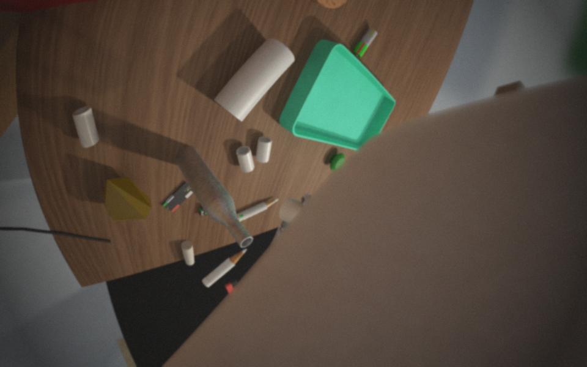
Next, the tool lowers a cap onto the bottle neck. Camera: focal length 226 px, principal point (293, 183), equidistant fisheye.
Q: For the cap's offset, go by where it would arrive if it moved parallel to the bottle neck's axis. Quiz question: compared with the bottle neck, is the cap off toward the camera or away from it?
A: Toward it
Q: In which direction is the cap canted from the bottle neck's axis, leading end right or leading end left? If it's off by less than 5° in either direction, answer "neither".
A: left
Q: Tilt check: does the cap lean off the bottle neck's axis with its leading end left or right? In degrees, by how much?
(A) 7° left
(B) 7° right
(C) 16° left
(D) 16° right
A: C
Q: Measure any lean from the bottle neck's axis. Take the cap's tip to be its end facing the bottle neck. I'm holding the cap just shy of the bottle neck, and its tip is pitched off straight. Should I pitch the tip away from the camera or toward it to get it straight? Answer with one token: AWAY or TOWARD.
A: TOWARD
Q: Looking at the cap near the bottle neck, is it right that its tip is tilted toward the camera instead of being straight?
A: No
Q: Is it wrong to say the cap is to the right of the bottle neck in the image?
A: No
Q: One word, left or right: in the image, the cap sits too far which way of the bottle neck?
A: right
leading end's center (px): (286, 208)
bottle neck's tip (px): (246, 242)
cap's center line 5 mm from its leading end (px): (292, 211)
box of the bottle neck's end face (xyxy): [240, 236, 252, 247]
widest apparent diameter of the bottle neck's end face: 15 px
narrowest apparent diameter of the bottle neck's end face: 7 px
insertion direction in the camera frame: [-0.64, -0.58, 0.51]
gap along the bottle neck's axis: 5.7 mm
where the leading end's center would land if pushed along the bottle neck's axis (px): (281, 203)
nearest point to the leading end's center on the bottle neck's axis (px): (251, 248)
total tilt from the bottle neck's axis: 18°
